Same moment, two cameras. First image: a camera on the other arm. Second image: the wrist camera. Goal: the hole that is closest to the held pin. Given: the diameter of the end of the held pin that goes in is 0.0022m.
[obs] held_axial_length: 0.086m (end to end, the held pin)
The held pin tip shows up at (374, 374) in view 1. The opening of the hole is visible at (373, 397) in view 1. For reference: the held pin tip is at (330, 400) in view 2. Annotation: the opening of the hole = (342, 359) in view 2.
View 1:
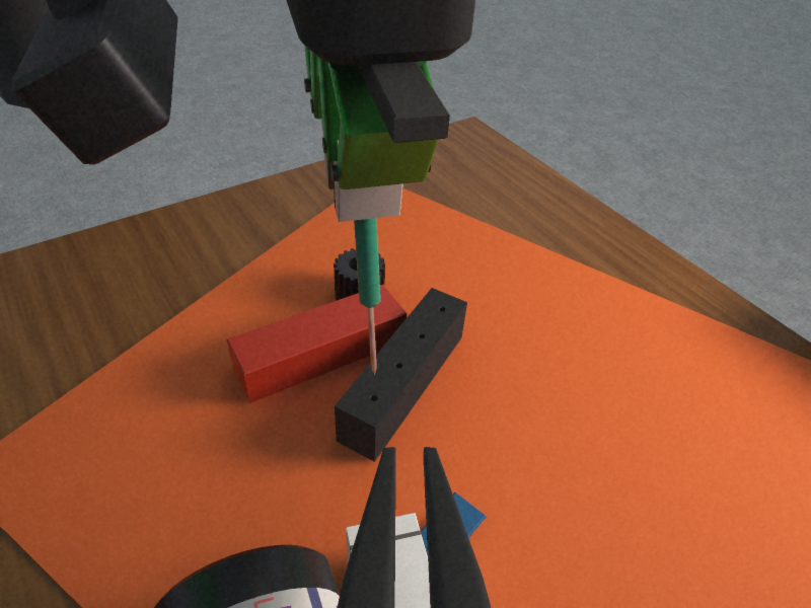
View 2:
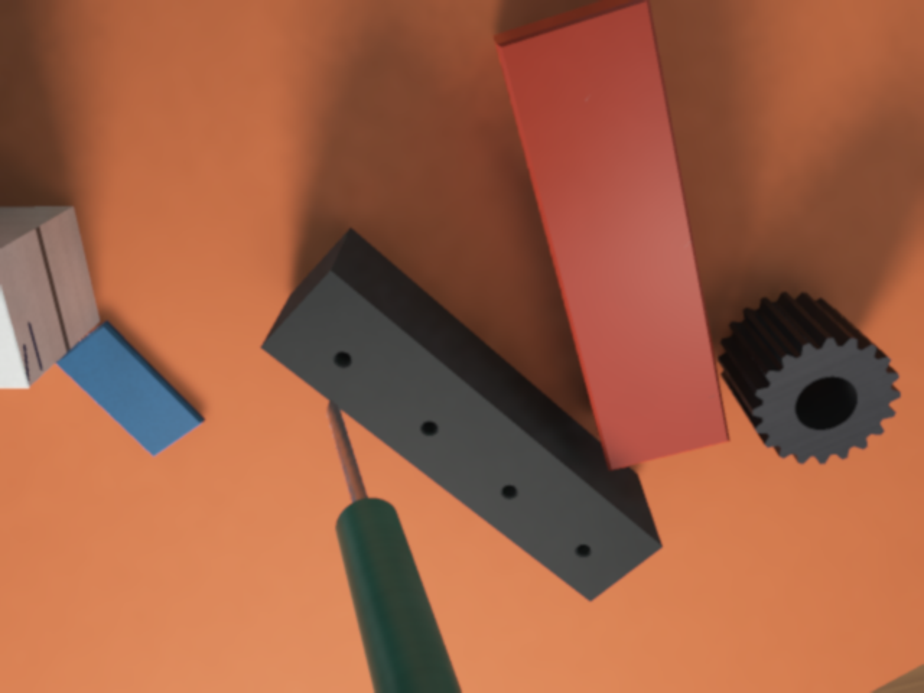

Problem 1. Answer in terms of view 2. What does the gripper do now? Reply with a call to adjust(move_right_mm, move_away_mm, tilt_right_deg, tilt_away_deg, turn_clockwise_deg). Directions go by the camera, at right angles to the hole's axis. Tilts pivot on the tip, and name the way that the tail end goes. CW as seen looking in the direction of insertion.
adjust(-0.1, 0.0, -16, 6, 0)
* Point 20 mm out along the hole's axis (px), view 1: (374, 365)
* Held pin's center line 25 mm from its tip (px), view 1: (371, 318)
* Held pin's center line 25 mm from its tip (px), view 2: (357, 490)
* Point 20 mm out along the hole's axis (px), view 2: (323, 417)
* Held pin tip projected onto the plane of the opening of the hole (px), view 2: (343, 359)
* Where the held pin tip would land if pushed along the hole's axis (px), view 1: (373, 397)
